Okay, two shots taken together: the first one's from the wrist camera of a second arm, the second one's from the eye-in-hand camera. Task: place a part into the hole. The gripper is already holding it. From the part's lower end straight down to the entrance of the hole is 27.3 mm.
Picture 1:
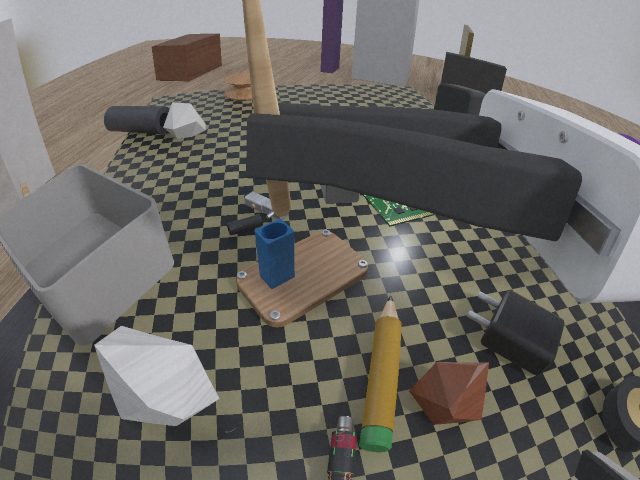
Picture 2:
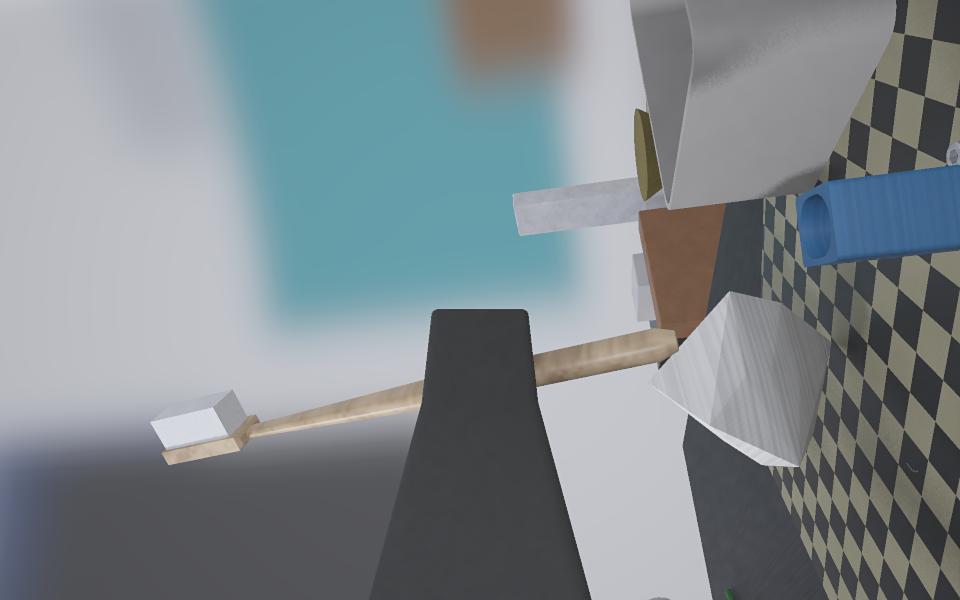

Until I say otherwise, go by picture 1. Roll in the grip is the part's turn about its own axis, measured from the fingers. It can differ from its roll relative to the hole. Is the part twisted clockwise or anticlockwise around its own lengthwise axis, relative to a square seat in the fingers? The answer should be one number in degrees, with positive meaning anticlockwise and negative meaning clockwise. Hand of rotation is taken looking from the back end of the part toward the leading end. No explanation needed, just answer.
14

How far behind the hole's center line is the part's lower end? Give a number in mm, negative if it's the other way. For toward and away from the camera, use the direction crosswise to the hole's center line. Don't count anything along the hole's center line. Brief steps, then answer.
Picture 1: leading end at [282, 213], hole at [274, 230]
Picture 2: leading end at [676, 340], hole at [814, 227]
Let g be the gap along the axis, d the offset away from picture 1's camera, and s the offset to the right in picture 1
s ≈ 4.7 mm
In picture 1 it looks 7.7 mm out along the axis: 0.76 g + 0.65 d - 0.01 s = 7.7
In picture 2 it looks 27.3 mm out along the axis: 0.94 g - 0.15 d - 0.3 s = 27.3
Solving: g = 27.3 mm, d = -20.1 mm
=> -20.1

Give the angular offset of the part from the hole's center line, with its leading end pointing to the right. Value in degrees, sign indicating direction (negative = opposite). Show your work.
Leading end at [282, 213]
50 mm back along its center line: [268, 126]
If it were straight, that would be at [280, 112]
The difference has a component of 11.7 px to the left
At about 2.65 px/mm, that's 11.7 / 2.65 = 4.4 mm
Its back end leans asin(4.4 / 50) = 5° that way, so its leading end points to the right
=> 5

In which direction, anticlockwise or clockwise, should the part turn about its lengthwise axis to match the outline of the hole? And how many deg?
anticlockwise, 23°

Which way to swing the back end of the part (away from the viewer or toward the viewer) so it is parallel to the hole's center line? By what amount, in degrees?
away, 12°

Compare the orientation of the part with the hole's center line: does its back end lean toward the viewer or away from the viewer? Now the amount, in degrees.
toward, 12°
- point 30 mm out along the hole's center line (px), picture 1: [271, 185]
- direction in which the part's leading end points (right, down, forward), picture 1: [0.03, 0.58, 0.81]
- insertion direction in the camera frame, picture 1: [-0.04, 0.74, 0.67]
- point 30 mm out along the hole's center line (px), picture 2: [656, 246]
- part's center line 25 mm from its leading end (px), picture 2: [561, 365]
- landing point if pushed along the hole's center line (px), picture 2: [815, 326]
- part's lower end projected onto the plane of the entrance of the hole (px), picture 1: [284, 255]

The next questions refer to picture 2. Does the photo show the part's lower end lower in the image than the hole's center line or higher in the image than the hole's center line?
lower

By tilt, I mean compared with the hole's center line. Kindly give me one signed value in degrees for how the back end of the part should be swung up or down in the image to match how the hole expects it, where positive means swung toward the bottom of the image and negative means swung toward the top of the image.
-7°
